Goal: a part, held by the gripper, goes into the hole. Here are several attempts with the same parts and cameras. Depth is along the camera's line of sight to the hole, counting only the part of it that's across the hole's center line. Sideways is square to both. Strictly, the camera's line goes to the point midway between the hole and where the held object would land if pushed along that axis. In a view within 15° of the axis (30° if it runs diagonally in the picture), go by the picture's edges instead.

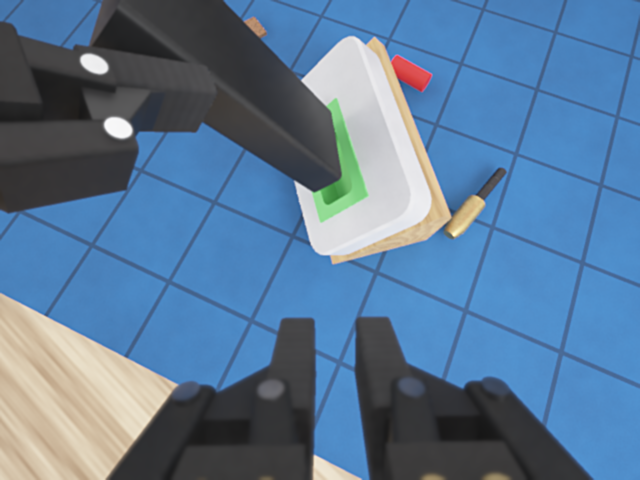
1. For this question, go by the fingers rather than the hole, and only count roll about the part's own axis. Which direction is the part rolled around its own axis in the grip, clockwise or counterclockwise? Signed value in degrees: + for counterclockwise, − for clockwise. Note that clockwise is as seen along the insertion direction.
-4
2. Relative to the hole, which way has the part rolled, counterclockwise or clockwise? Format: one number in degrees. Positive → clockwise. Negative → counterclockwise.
0
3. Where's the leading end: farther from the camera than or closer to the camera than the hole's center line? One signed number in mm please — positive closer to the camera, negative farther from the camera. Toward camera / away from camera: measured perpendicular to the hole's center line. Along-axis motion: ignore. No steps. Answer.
8
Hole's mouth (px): (327, 161)
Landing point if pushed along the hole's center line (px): (340, 156)

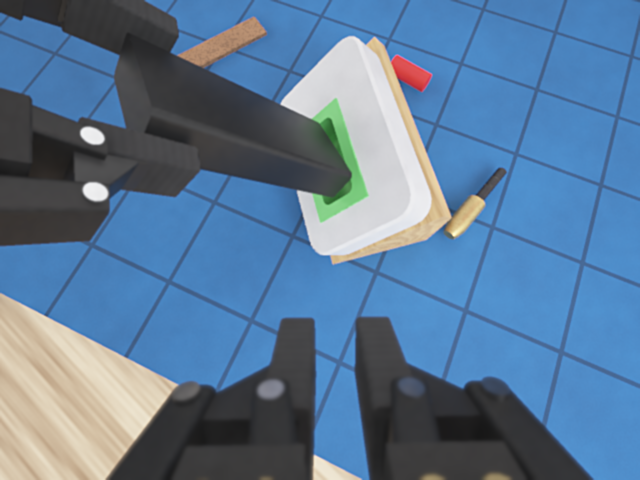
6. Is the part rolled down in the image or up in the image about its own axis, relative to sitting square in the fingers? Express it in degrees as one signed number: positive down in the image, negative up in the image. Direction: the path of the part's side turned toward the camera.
-16
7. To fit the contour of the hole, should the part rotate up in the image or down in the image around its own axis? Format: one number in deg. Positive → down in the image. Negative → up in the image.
16
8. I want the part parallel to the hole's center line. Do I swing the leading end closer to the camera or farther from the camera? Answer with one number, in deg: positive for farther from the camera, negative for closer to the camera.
1
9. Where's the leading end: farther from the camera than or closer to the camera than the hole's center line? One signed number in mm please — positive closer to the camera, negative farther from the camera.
0
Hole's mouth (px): (327, 161)
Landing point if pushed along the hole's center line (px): (328, 160)

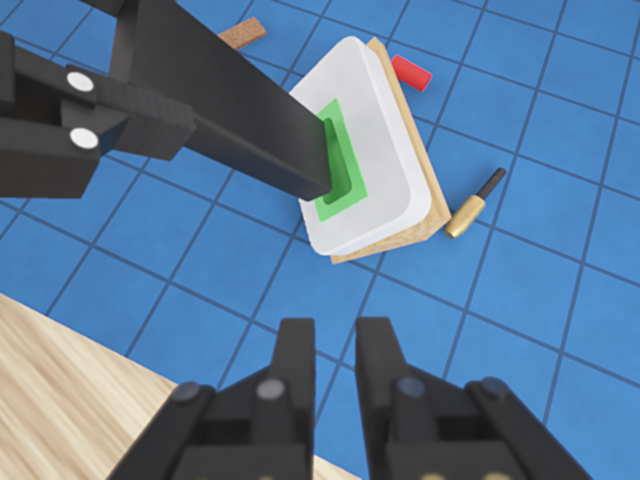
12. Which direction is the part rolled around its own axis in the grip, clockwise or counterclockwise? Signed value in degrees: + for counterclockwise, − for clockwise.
-6
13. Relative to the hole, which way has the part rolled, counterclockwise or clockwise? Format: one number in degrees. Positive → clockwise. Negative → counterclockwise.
5
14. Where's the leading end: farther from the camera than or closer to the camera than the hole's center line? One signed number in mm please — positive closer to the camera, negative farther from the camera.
-1
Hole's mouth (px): (327, 161)
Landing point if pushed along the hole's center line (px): (324, 164)

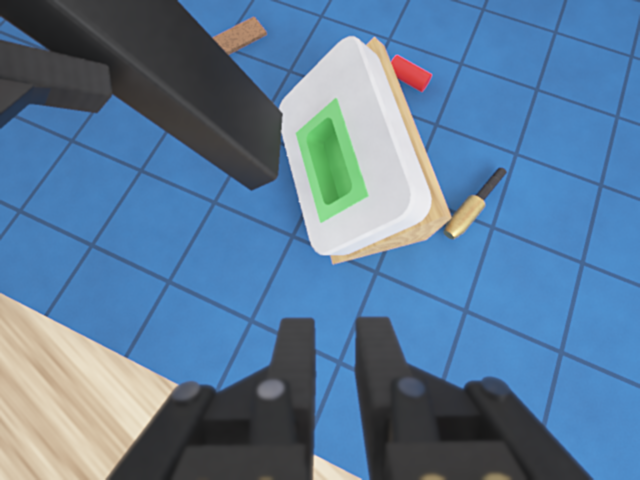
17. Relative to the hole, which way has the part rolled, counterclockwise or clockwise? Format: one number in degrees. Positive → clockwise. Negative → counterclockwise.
4
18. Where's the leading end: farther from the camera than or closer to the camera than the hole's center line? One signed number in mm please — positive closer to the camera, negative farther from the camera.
-10
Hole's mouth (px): (327, 161)
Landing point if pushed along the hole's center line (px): (314, 164)

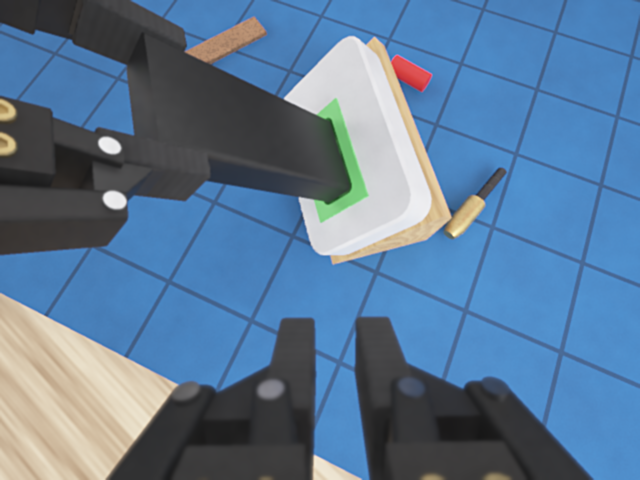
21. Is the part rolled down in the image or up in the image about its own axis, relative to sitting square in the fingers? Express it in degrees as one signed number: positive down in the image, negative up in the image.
0
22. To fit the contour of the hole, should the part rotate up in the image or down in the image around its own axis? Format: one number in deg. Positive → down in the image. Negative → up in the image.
0
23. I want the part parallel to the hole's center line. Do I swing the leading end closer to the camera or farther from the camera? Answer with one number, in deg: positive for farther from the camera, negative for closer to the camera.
0
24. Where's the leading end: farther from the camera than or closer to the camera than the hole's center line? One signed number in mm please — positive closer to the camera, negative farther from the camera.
0
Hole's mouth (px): (327, 161)
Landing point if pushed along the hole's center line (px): (327, 161)

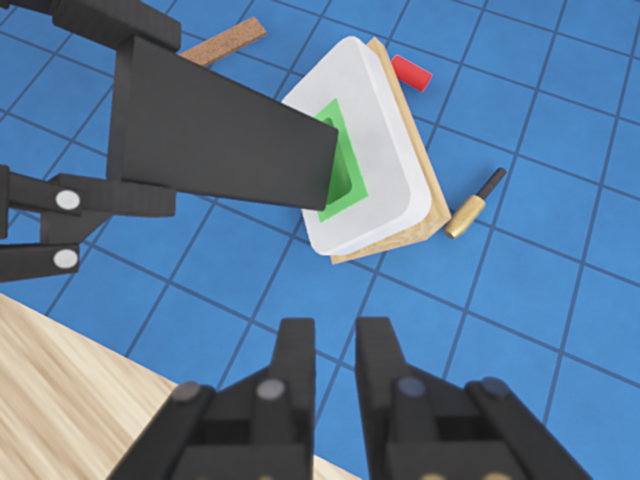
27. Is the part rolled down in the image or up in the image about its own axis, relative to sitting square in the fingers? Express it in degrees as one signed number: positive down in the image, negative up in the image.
11
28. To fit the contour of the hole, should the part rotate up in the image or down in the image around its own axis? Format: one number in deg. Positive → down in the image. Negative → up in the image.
-33
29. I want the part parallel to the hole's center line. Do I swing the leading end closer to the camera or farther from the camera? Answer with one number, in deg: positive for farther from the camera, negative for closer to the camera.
0
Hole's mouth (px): (327, 161)
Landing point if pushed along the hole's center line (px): (327, 171)

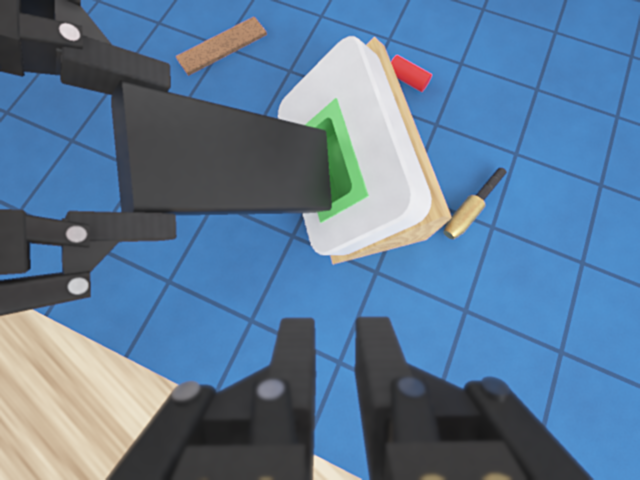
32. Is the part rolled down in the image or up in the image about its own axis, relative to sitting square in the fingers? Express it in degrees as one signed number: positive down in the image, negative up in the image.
0
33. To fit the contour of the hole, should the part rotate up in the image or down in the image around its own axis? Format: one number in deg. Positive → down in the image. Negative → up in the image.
-19
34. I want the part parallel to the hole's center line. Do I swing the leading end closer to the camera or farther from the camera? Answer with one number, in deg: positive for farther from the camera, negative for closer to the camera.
2
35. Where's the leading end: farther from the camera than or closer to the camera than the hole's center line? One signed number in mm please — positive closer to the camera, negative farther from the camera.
-2
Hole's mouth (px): (327, 161)
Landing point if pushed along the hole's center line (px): (321, 173)

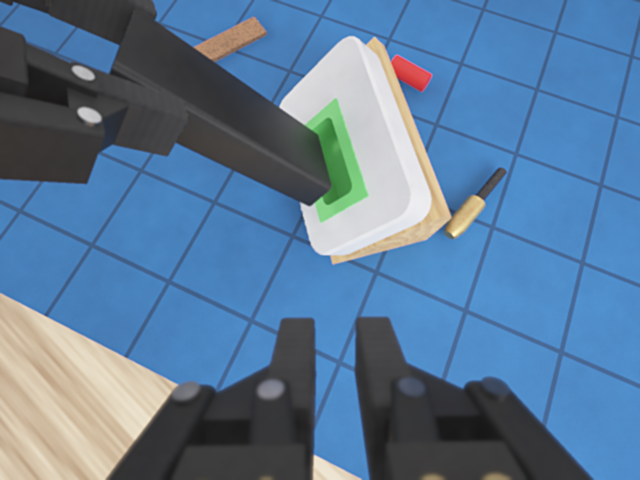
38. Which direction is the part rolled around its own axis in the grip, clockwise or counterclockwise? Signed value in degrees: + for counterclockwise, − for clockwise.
0
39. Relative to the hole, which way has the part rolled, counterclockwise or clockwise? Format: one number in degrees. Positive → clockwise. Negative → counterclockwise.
-10
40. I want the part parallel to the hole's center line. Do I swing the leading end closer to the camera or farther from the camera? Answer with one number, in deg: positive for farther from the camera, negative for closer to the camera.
11
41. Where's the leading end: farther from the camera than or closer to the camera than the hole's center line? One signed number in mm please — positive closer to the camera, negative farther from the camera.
-2
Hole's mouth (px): (327, 161)
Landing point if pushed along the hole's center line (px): (322, 171)
